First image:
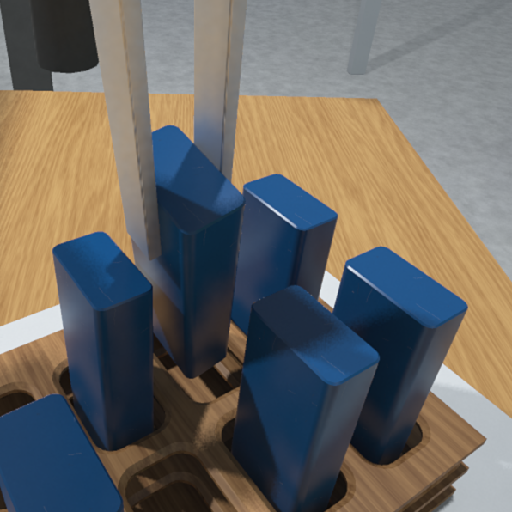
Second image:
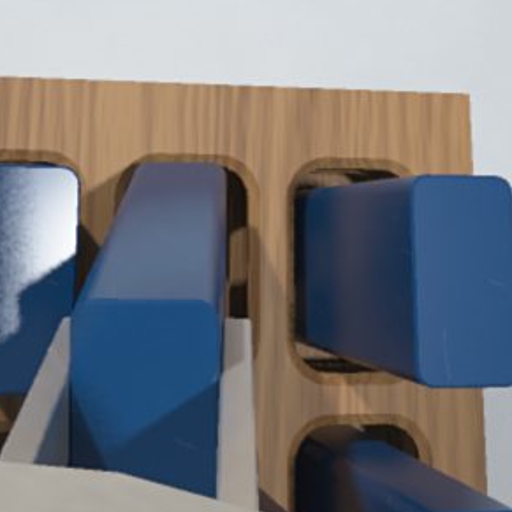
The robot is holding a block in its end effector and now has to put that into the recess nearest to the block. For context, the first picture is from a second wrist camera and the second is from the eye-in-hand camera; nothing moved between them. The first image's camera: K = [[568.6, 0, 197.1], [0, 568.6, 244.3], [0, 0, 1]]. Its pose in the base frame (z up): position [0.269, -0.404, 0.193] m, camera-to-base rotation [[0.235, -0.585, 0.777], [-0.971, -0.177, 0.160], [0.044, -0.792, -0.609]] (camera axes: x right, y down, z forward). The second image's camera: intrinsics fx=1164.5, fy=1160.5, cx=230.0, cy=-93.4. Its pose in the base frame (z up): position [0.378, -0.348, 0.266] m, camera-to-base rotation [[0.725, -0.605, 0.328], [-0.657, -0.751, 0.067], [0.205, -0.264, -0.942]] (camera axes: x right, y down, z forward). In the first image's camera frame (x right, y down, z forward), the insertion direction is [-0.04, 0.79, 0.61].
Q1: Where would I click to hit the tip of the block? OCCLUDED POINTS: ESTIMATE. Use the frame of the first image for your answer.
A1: x=184, y=334
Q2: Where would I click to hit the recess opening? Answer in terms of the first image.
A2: x=195, y=352
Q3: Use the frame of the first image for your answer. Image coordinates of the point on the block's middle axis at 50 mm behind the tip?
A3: x=181, y=255
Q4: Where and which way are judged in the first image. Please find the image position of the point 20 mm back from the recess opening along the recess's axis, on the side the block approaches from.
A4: x=198, y=311
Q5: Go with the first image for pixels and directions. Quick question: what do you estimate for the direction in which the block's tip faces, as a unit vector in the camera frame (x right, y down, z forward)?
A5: [-0.01, 0.56, 0.83]
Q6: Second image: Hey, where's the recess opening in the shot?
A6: x=187, y=267
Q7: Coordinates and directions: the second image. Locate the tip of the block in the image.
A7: x=179, y=245
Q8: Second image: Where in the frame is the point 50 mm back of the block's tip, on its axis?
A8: x=162, y=337
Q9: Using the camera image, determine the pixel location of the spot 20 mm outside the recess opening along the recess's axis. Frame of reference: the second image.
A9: x=206, y=270
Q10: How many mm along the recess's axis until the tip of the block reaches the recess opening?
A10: 7 mm
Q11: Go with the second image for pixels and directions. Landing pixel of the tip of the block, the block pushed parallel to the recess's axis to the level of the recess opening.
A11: x=173, y=245
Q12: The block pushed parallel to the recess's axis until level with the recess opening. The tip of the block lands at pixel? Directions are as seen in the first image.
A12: x=183, y=348
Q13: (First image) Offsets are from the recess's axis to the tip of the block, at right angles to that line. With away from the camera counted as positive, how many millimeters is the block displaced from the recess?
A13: 2 mm
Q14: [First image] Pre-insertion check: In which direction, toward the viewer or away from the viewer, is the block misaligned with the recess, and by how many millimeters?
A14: Away from the viewer, 2 mm
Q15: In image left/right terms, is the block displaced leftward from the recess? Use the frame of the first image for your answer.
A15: Yes
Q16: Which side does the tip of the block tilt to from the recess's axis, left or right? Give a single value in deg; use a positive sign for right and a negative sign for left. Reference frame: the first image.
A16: 1.5
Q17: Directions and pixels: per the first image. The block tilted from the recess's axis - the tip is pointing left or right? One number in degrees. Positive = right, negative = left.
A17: 1.5
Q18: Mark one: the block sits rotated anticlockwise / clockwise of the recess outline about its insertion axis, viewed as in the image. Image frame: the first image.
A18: anticlockwise
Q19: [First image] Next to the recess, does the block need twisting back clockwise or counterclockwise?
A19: clockwise
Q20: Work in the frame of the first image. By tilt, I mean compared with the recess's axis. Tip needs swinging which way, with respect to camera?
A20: Toward the camera.
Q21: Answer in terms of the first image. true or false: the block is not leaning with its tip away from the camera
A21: false
